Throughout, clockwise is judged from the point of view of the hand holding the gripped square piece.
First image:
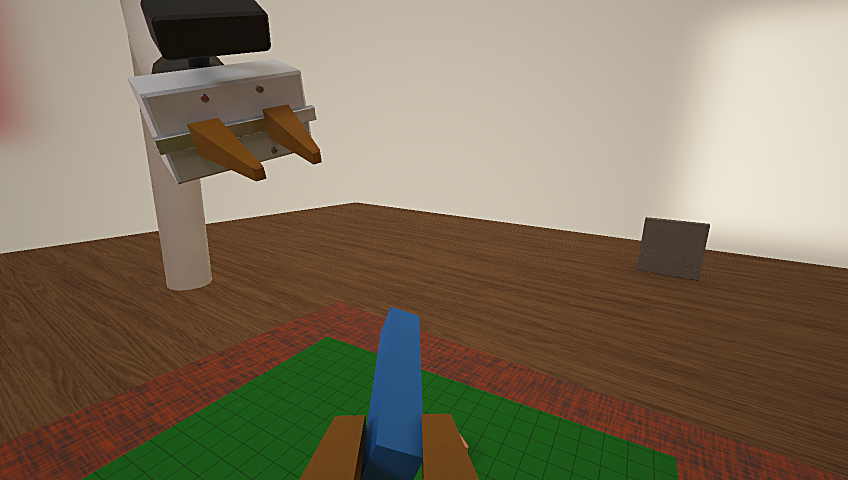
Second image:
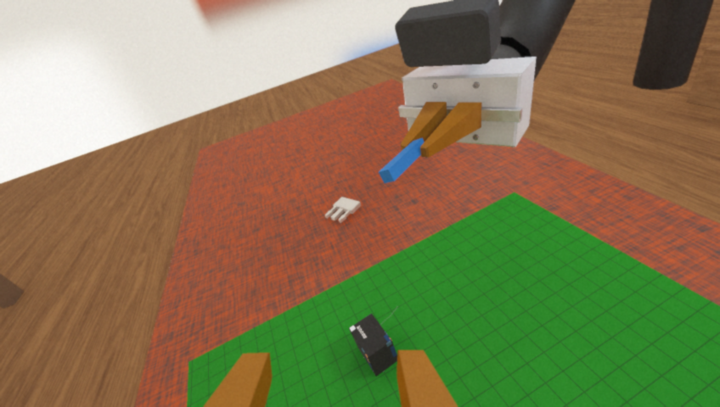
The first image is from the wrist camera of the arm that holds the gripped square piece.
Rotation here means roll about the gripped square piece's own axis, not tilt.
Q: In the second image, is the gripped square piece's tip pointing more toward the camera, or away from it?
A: toward
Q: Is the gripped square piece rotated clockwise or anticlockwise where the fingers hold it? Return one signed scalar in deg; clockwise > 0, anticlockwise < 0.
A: 21
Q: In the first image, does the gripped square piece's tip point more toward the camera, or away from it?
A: away
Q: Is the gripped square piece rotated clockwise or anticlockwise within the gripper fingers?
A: clockwise
